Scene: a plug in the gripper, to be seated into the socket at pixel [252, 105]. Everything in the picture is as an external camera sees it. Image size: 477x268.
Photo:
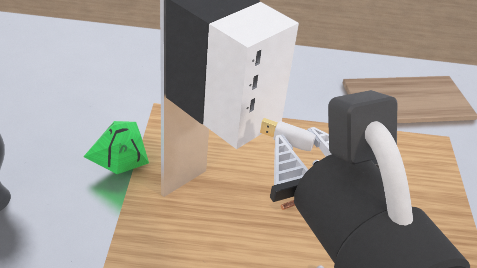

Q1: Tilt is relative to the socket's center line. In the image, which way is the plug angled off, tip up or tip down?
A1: Tip down

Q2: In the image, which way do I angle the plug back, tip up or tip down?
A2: Tip up

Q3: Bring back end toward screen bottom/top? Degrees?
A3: Toward screen bottom, 15°

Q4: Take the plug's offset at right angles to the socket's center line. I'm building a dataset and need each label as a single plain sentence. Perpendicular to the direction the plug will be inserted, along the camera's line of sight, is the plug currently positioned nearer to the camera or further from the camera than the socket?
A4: It is positioned further from the camera.

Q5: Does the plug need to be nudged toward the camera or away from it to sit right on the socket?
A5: Toward it

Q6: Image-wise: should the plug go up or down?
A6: Up

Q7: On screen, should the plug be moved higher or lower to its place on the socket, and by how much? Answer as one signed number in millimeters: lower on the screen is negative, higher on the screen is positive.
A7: +8 mm

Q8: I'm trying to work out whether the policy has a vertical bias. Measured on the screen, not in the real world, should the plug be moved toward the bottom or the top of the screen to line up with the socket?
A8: Top

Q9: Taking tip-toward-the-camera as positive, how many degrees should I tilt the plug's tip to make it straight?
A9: -16 degrees

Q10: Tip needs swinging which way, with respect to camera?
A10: Away from the camera.

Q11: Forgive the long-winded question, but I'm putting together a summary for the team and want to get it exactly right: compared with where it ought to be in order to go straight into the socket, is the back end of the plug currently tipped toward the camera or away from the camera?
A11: Away
